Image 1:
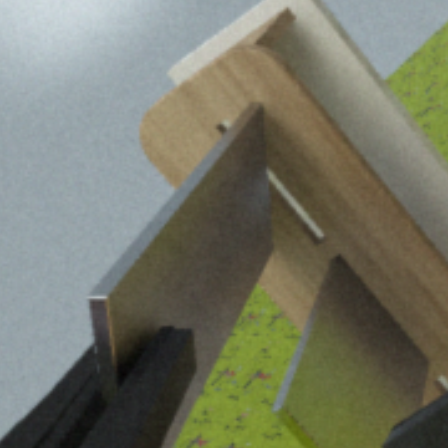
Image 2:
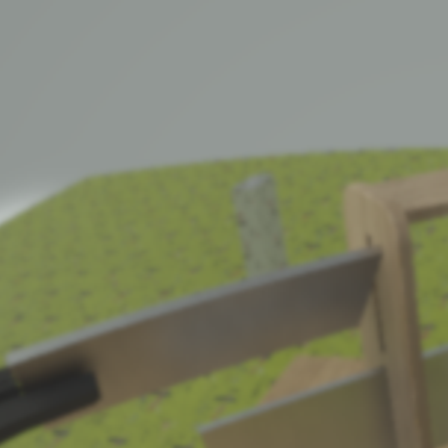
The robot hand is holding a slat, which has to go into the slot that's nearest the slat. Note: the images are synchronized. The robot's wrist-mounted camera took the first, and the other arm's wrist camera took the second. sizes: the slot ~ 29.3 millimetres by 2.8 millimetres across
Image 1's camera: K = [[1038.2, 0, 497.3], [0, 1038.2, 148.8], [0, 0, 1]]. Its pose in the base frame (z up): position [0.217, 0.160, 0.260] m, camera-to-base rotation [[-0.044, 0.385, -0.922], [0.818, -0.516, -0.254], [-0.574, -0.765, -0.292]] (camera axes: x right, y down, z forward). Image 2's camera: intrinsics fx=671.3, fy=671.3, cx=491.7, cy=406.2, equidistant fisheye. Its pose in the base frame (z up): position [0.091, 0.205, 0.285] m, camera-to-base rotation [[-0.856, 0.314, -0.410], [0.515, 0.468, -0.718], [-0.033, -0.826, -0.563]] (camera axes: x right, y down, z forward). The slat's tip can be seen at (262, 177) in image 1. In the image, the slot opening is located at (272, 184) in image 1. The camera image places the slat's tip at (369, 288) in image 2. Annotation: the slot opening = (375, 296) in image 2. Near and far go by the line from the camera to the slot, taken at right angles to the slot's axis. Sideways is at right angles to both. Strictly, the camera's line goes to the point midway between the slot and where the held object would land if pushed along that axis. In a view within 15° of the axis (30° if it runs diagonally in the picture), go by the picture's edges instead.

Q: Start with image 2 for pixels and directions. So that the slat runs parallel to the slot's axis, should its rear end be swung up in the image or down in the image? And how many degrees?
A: 0°
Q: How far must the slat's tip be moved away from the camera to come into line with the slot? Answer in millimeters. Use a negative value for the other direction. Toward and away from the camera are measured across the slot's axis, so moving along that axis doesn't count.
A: +0.9
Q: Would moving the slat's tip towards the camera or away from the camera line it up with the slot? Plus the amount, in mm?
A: 0.9 mm away
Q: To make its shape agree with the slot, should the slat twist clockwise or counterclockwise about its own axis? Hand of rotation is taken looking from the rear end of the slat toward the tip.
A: Counterclockwise
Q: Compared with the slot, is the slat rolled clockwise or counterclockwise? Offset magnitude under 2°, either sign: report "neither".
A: Clockwise
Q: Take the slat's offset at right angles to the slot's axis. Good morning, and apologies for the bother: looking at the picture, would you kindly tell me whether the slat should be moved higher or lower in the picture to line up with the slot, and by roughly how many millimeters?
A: Lower, by 2.1 mm
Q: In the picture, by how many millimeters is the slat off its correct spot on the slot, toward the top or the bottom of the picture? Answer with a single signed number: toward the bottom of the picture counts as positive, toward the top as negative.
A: -2.1 mm
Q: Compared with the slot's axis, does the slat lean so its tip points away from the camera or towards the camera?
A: Away
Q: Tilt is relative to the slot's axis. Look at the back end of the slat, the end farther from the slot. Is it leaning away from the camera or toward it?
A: Toward it
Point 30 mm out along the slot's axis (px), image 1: (226, 262)
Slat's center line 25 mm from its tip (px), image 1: (228, 230)
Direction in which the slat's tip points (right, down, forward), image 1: [0.00, -0.31, 0.95]
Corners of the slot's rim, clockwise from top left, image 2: (366, 233), (370, 236), (385, 354), (380, 350)
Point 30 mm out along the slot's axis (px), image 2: (247, 334)
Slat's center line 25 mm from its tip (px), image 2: (264, 318)
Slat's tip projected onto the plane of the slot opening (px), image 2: (374, 286)
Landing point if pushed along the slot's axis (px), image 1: (264, 175)
